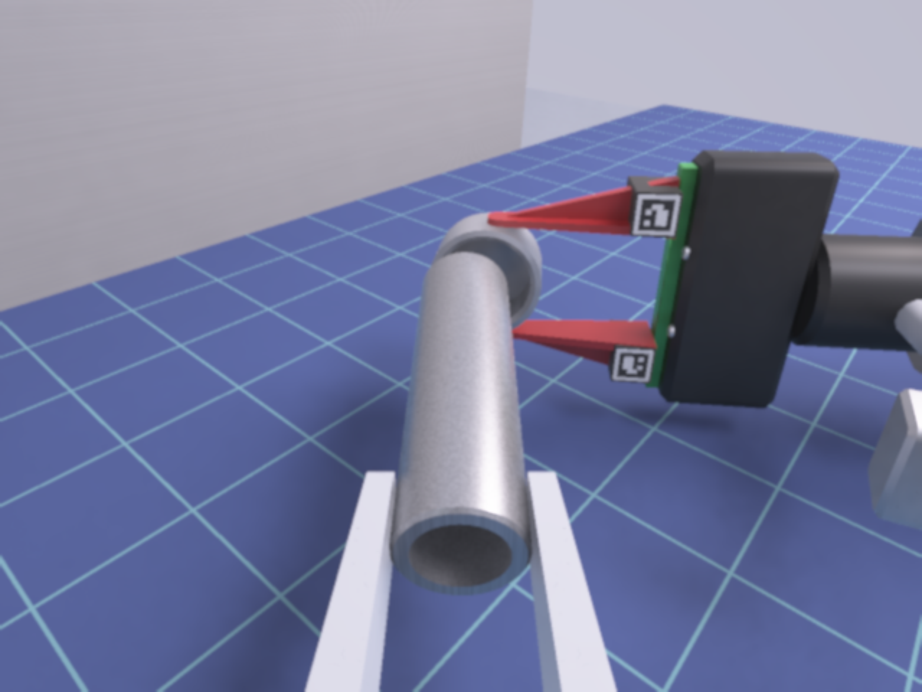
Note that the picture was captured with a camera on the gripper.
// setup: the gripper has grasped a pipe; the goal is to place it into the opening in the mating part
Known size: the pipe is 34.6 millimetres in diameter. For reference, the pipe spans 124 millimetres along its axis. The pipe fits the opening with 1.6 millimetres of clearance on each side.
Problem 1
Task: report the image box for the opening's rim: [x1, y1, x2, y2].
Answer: [439, 241, 530, 326]
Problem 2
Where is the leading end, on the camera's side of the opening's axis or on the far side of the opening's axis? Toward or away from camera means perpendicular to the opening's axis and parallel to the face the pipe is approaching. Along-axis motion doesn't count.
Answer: far side
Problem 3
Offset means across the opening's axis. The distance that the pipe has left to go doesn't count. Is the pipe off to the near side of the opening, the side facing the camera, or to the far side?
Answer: far
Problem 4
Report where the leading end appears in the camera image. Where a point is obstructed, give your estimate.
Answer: [464, 290]
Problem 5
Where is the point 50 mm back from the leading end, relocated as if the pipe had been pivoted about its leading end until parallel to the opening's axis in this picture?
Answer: [447, 349]
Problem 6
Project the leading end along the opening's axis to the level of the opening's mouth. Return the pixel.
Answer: [466, 284]
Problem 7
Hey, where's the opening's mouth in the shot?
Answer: [484, 285]
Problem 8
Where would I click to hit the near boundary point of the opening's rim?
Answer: [495, 242]
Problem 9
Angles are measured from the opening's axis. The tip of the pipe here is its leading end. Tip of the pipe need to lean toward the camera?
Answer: No
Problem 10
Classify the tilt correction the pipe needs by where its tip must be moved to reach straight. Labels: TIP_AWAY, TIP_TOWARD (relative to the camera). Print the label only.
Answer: TIP_AWAY
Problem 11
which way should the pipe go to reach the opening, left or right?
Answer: right
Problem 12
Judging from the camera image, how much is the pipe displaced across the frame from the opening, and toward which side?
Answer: 7.2 mm toward the left
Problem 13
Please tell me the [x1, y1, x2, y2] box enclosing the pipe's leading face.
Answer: [422, 252, 507, 325]
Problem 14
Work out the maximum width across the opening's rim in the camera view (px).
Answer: 91 px
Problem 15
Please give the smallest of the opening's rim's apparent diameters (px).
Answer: 84 px
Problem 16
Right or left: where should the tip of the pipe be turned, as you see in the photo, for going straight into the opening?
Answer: right
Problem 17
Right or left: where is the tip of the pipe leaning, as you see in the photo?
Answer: left
